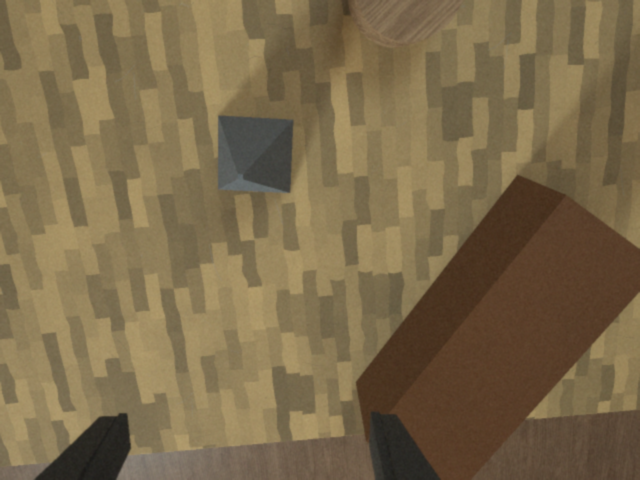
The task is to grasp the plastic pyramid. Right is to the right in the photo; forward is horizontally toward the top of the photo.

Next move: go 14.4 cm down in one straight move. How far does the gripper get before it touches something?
All the way
